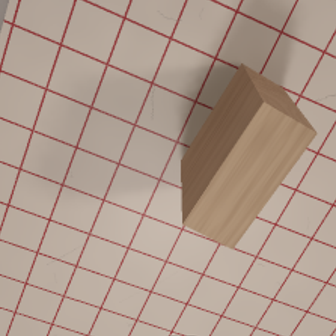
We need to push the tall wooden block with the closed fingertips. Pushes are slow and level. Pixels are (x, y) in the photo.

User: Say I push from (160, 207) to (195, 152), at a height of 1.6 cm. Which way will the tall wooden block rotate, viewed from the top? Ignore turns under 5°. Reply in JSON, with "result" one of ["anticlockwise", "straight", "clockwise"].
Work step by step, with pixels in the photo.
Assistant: In the photo, it goes mostly up.
The center of mass is at (237, 149). Projected to the push's height, it's at (232, 134).
The push's line passes left of the center of mass.
Pushing up, left of the center of mass, turns it clockwise.
Answer: {"result": "clockwise"}
